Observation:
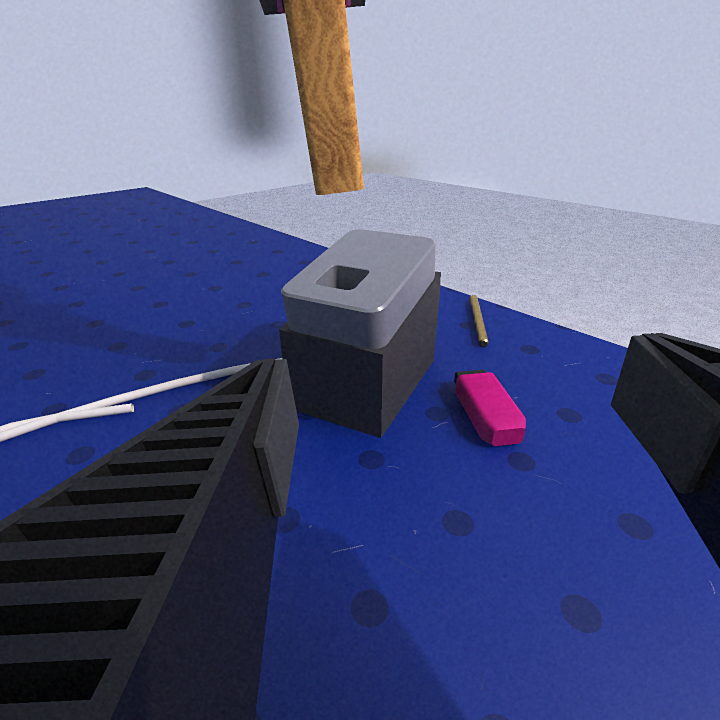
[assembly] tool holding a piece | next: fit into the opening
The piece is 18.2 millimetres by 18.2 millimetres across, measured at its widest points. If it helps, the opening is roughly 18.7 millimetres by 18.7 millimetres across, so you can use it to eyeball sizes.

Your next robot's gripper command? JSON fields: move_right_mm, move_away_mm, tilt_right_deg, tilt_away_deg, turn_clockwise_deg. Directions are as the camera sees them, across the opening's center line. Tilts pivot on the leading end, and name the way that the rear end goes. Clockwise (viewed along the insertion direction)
{"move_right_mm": -2.7, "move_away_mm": -4.5, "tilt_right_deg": 2, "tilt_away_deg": -1, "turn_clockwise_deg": 29}

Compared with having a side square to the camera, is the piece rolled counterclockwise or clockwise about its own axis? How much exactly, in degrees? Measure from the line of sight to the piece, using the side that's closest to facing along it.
2° clockwise
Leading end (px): (339, 185)
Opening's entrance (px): (342, 276)
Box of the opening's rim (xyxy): [312, 264, 371, 290]
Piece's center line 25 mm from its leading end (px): (329, 112)
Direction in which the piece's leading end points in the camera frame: [0.11, 0.79, 0.61]
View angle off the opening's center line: 62°
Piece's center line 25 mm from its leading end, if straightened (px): (332, 112)
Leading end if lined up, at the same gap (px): (332, 190)
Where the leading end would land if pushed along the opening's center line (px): (348, 271)
